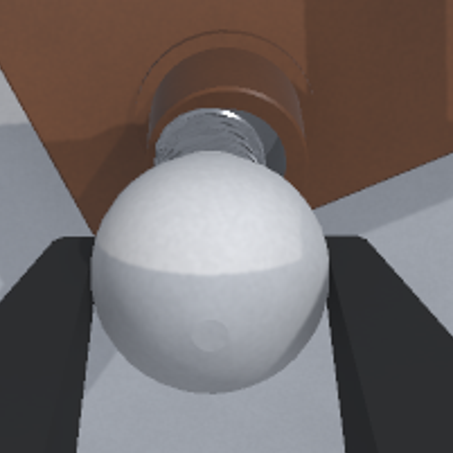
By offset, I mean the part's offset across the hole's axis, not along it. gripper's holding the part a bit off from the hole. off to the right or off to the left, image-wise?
to the left
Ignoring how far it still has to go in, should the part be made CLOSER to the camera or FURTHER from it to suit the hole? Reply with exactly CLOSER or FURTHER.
FURTHER
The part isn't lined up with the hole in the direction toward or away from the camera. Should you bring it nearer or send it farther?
Farther
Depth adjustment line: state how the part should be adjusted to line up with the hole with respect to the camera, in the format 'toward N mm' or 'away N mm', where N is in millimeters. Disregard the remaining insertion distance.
away 1.7 mm
